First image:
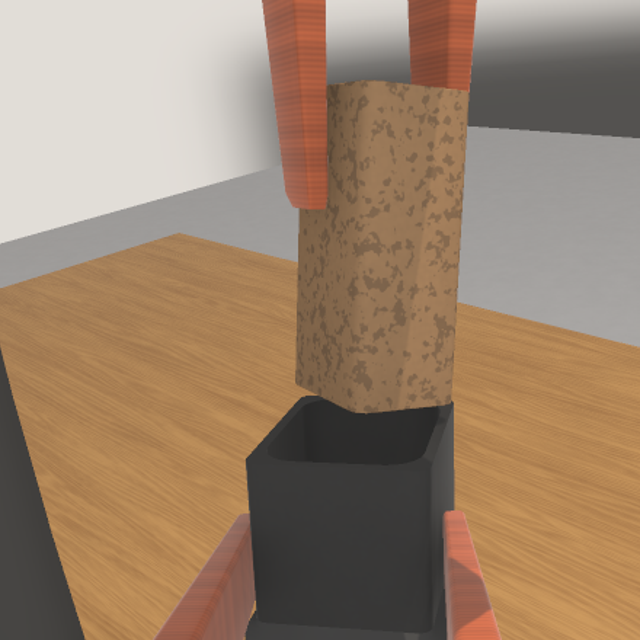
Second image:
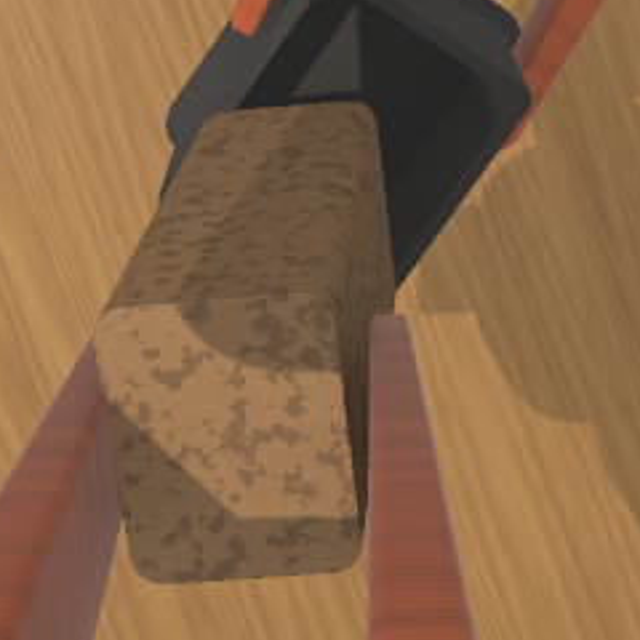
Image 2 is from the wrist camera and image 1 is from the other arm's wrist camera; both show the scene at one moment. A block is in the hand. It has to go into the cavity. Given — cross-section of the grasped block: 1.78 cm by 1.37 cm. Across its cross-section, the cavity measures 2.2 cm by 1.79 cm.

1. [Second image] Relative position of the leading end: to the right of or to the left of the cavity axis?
left
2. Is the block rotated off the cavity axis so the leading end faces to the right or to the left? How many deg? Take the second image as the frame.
right, 5°
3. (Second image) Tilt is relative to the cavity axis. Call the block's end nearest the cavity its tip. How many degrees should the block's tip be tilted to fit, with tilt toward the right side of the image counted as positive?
-5°
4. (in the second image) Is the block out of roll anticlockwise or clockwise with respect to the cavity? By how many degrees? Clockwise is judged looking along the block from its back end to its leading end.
anticlockwise, 41°
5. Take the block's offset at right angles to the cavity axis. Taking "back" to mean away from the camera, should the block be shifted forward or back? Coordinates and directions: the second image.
forward
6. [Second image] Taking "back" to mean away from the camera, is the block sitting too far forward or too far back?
too far back
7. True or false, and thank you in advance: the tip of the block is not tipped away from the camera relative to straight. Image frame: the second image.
True
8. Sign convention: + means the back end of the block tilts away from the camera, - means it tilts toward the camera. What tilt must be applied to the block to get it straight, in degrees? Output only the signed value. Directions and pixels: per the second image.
-2
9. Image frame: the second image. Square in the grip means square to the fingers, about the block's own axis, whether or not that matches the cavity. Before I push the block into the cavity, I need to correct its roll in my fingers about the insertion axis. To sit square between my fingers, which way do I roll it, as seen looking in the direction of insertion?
Clockwise
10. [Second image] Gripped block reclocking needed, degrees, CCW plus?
-5°
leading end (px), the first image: (371, 392)
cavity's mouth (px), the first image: (358, 428)
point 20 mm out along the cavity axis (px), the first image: (352, 261)
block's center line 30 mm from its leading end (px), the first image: (380, 143)
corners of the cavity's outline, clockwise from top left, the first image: (309, 398), (444, 402), (419, 466), (256, 459)
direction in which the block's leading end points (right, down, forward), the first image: [-0.05, 0.98, 0.21]
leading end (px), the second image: (299, 214)
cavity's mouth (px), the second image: (345, 149)
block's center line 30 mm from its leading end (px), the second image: (244, 395)
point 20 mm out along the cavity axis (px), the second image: (346, 236)
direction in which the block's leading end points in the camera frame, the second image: [0.02, -0.28, 0.96]
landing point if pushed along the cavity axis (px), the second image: (300, 203)
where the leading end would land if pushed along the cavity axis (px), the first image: (371, 413)
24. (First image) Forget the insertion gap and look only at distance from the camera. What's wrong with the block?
Too far from the camera.
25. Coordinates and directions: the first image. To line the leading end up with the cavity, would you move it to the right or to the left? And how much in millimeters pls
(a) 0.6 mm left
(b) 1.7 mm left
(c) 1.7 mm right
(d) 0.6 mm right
b
